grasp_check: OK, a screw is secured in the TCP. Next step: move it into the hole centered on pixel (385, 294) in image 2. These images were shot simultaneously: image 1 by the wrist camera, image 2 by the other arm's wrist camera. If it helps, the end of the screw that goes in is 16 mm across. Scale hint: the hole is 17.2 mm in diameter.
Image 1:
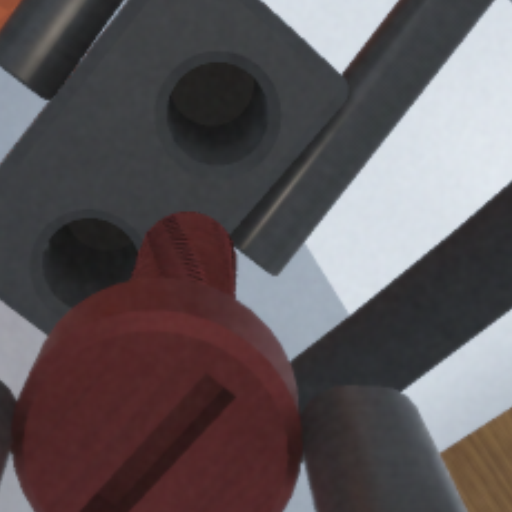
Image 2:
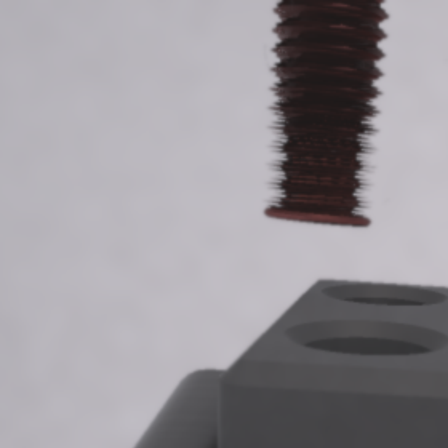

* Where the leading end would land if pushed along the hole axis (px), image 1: (188, 237)
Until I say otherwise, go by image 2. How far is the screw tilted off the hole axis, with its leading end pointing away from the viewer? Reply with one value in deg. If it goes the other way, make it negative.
-2
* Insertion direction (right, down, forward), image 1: [-0.05, -0.38, 0.92]
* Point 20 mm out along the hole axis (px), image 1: (81, 304)
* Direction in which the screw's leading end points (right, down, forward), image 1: [0.00, -0.38, 0.92]
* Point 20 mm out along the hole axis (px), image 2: (391, 170)
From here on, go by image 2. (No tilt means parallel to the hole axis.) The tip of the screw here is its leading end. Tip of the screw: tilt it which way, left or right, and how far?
2° to the right
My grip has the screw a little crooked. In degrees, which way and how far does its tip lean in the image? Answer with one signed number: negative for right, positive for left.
2°
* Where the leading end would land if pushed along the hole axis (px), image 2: (315, 306)
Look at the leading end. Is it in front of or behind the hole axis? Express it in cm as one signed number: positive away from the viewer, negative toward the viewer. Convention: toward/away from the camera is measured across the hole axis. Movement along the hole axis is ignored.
-1.43
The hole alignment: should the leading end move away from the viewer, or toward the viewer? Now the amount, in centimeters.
1.43 cm away
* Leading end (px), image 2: (317, 221)
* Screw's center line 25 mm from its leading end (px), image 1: (180, 303)
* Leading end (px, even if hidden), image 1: (188, 257)
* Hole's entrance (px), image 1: (90, 269)
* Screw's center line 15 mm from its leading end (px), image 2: (324, 113)
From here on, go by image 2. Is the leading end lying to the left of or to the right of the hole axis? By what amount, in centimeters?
1.08 cm left
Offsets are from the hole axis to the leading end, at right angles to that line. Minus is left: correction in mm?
10.8 mm
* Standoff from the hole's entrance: 1.24 cm
